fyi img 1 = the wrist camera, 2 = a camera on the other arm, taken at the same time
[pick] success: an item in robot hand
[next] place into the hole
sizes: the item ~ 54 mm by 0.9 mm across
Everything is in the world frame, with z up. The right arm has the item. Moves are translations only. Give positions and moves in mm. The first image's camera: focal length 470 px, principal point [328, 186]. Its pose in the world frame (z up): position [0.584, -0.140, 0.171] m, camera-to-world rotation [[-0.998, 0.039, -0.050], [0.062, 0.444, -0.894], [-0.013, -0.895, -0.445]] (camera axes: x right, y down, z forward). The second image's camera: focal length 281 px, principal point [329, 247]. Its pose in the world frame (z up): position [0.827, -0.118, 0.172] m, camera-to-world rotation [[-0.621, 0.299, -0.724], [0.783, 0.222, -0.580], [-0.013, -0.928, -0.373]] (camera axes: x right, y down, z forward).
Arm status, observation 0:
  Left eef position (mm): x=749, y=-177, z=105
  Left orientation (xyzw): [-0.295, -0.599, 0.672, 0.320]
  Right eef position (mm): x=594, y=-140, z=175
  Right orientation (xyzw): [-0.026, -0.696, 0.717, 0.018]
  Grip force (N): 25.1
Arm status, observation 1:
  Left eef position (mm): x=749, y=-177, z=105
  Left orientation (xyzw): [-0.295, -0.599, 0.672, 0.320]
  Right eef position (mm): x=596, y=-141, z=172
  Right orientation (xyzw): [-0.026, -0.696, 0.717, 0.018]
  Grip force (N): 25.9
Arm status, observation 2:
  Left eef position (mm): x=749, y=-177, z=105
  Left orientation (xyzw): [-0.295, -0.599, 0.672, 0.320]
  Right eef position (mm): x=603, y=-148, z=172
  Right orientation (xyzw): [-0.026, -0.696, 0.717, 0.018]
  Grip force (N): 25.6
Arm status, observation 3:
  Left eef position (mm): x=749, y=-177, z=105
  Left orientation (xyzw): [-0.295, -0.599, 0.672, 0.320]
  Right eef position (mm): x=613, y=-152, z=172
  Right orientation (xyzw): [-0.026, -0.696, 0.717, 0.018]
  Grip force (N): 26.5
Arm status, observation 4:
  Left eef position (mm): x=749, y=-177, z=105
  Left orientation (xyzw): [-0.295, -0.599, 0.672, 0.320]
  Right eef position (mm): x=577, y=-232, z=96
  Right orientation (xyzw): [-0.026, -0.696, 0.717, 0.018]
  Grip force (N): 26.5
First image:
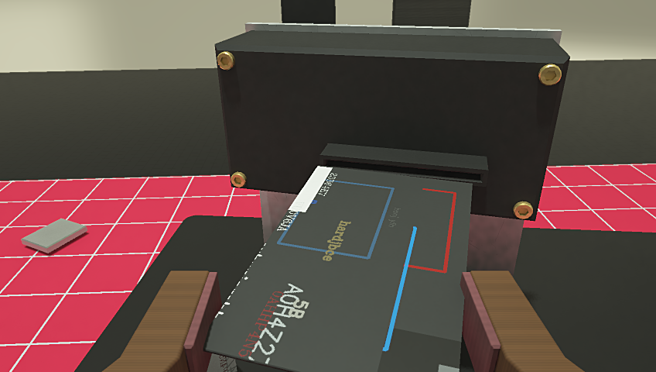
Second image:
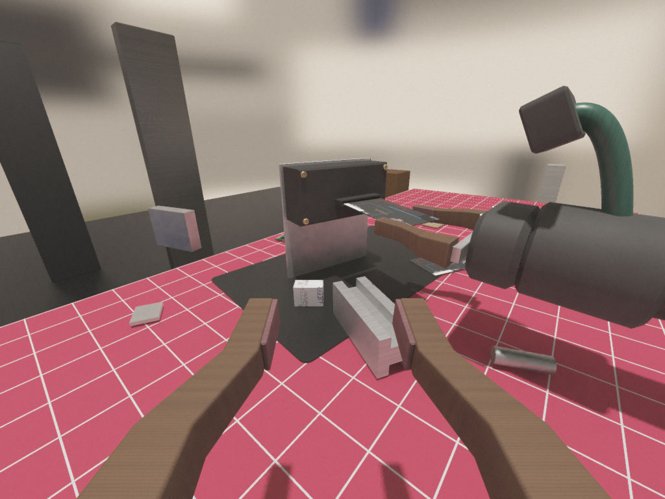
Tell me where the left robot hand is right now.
x=749, y=-177, z=105
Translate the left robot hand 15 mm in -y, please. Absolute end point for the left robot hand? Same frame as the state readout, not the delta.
x=749, y=-192, z=105
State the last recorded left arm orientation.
[-0.295, -0.599, 0.672, 0.320]
